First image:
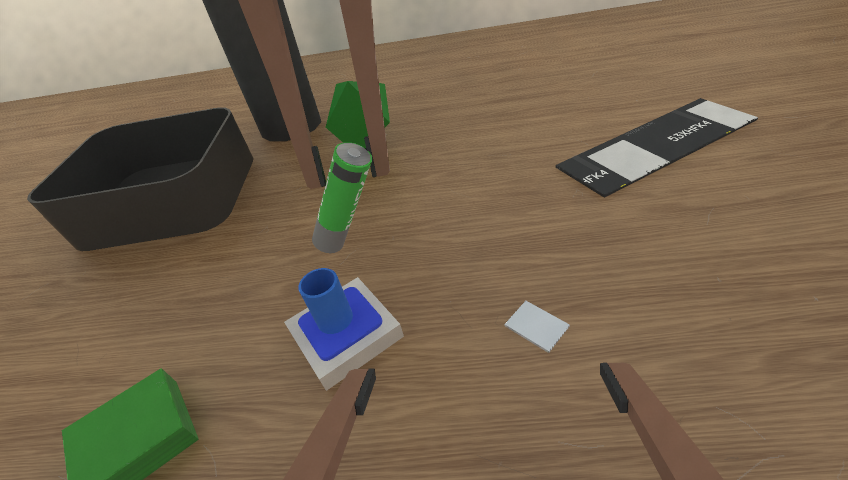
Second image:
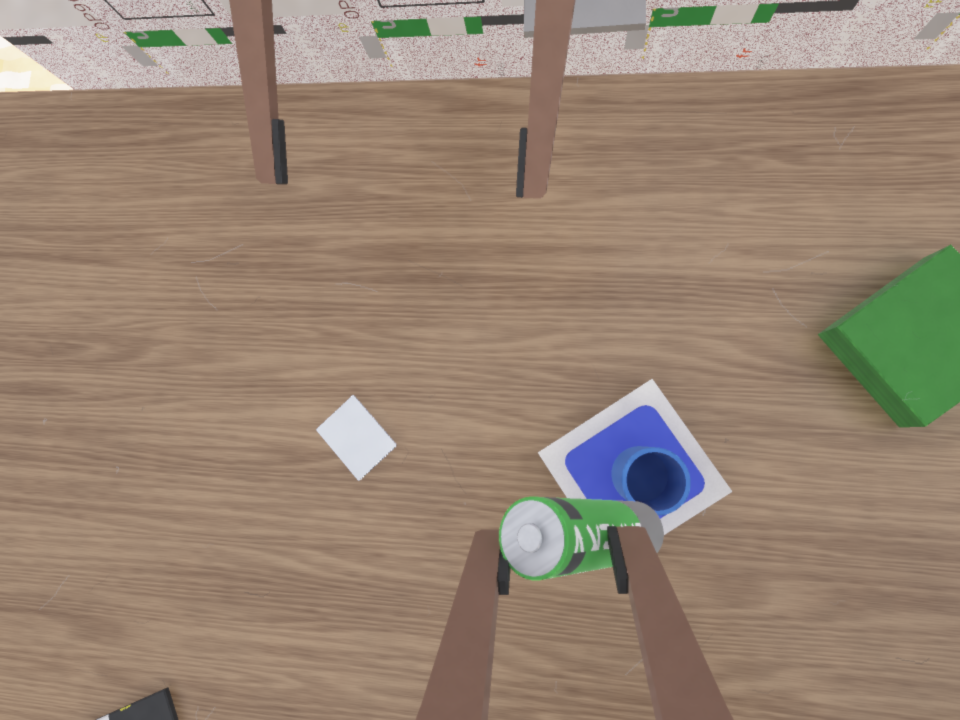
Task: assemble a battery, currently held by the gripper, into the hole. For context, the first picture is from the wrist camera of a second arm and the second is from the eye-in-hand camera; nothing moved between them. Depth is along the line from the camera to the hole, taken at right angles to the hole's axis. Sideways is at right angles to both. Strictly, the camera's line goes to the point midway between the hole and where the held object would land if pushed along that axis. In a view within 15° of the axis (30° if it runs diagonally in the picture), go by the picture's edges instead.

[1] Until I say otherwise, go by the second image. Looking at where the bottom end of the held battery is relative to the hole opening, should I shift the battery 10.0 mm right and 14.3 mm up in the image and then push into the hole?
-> No. Swing the battery's tail end 28° right and 6° down in the image, pivoting on its leading end. Then make that move, and guide it straight in.
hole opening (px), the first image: (317, 282)
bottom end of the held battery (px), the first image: (327, 241)
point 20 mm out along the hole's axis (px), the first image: (306, 258)
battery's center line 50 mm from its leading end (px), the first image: (346, 177)
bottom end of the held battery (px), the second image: (635, 531)
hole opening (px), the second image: (656, 481)
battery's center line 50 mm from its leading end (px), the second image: (562, 535)
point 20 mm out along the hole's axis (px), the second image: (667, 485)
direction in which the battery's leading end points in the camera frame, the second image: [0.58, 0.21, 0.79]
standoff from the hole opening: 17.7 mm
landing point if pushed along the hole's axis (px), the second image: (628, 523)
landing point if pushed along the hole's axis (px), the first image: (336, 262)

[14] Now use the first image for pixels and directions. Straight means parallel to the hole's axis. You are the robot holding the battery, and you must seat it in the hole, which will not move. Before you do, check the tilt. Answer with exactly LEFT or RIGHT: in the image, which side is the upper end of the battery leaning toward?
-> RIGHT

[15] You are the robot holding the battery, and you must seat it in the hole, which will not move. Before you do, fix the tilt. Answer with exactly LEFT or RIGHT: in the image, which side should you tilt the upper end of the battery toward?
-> LEFT

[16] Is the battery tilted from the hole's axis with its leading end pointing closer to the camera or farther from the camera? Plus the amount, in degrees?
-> farther, 17°

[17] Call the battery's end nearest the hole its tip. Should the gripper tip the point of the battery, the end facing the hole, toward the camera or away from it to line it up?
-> Toward the camera
